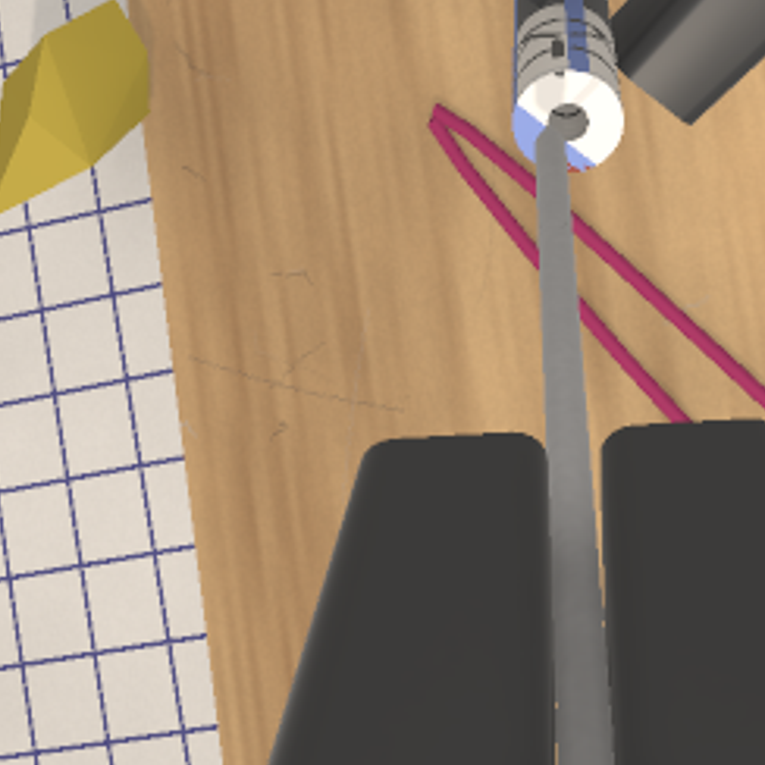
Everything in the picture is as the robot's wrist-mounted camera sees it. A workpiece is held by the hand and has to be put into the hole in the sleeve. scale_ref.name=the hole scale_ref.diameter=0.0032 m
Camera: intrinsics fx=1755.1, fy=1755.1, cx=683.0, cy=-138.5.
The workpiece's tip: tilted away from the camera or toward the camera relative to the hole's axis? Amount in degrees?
away, 1 degree
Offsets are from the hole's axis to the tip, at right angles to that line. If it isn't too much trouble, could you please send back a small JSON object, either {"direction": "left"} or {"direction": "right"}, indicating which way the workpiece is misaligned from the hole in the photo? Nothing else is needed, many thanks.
{"direction": "left"}
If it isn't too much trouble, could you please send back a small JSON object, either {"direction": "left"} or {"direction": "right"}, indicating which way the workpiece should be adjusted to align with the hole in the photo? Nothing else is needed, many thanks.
{"direction": "right"}
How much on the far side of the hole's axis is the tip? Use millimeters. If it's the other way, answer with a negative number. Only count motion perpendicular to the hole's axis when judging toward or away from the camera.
0
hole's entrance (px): (568, 122)
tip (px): (549, 126)
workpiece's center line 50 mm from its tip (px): (572, 530)
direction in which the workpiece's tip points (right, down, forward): [-0.10, -0.26, 0.96]
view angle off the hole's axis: 24 degrees
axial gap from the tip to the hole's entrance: 2 mm
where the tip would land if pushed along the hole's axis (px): (548, 118)
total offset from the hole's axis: 2 mm
